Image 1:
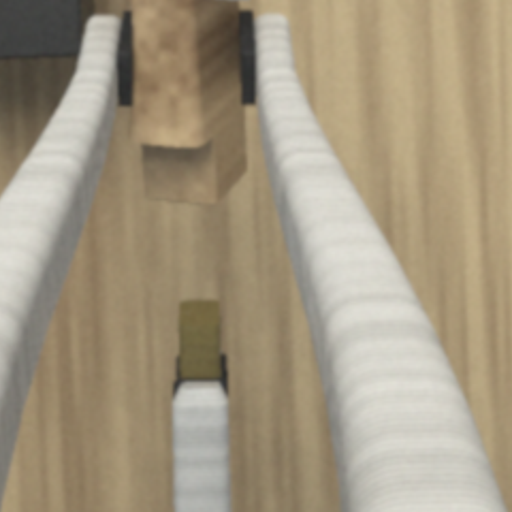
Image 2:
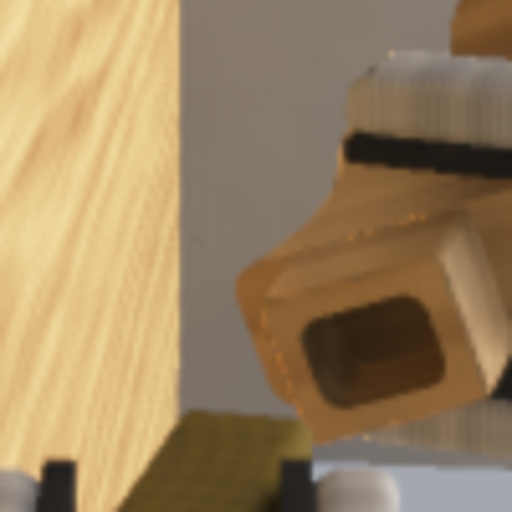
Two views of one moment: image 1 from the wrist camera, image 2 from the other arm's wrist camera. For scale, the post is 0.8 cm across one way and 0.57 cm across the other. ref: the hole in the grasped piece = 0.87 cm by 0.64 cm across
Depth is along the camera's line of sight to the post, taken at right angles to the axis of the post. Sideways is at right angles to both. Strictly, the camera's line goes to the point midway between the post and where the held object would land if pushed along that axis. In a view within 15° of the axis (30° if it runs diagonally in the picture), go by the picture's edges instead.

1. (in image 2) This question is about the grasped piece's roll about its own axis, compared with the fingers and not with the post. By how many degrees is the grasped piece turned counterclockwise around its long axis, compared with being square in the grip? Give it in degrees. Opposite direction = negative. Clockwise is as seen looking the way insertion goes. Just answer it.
-21

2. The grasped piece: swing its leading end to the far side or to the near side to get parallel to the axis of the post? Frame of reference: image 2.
Near side

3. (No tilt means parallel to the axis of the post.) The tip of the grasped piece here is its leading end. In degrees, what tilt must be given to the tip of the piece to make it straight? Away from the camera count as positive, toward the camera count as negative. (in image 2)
-2°

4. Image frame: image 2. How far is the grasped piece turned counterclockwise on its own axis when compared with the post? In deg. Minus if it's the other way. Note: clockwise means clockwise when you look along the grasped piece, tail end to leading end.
-21

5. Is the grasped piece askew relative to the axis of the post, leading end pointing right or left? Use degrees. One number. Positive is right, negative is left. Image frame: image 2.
0

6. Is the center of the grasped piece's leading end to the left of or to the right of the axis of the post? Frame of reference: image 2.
Right

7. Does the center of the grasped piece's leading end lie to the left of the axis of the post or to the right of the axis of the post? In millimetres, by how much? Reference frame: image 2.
Right, 3.3 mm
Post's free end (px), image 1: (199, 312)
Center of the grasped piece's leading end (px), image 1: (197, 185)
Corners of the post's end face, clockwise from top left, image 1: (179, 300), (219, 299), (220, 325), (178, 326)
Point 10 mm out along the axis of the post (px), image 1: (197, 245)
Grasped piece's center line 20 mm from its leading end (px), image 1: (189, 39)
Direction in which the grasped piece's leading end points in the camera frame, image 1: [0.04, 0.96, 0.26]
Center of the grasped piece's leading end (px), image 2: (373, 352)
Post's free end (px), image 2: (244, 460)
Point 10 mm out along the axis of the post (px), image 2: (281, 400)
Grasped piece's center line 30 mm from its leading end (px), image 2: (462, 203)
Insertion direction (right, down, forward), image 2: [-0.23, 0.39, -0.89]
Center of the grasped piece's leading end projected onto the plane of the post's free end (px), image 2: (306, 468)
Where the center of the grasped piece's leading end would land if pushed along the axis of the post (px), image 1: (200, 324)

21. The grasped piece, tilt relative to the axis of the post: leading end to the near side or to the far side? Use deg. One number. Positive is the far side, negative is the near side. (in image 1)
1
